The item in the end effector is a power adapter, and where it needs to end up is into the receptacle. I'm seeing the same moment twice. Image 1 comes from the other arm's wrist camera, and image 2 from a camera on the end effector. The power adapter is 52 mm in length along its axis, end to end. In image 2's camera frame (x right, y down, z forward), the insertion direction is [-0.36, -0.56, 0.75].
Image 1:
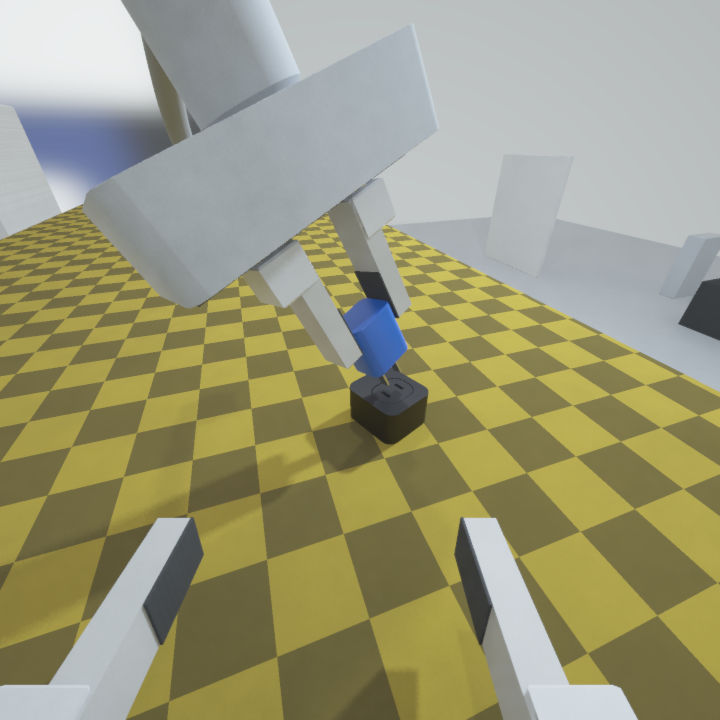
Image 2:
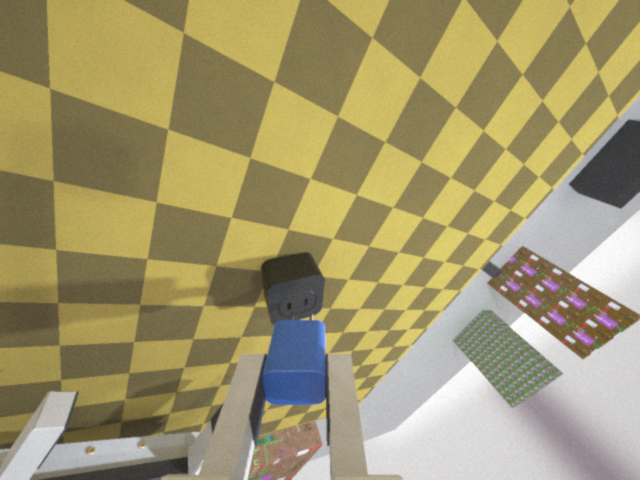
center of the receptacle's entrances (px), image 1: (392, 390)
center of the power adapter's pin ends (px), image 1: (391, 377)
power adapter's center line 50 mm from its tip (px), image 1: (361, 318)
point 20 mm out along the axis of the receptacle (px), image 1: (393, 365)
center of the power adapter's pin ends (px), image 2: (301, 314)
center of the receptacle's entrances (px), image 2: (297, 304)
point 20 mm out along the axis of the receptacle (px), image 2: (306, 327)
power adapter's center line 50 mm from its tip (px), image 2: (295, 384)
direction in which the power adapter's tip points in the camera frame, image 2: [0.00, -0.41, 0.91]
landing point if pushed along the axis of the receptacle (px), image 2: (297, 303)
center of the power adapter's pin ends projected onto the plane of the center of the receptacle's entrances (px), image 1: (391, 389)
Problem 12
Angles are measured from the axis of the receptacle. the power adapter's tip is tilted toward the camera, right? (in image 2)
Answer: no
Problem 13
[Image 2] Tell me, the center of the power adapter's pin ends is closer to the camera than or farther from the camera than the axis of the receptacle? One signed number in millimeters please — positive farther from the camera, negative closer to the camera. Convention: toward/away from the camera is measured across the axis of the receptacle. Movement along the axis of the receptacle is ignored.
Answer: -1.0
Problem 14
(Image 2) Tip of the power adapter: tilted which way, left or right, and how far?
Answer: 18° to the right
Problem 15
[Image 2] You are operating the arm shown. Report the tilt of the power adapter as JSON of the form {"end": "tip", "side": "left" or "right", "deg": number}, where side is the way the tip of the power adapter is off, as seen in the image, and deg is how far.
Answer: {"end": "tip", "side": "right", "deg": 18}
